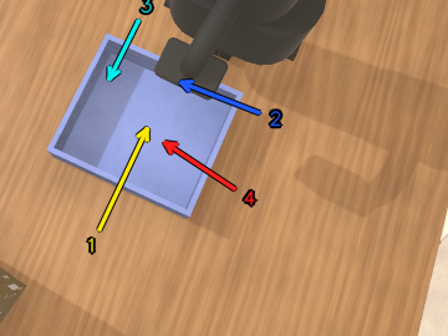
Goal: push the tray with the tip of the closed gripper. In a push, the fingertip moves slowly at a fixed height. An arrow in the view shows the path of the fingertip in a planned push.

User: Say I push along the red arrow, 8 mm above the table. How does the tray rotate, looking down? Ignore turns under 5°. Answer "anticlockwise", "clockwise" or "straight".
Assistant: straight

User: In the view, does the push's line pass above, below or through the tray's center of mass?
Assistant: Through it

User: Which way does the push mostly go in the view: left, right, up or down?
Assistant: left

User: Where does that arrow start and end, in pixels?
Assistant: From [234, 188] to [165, 143]
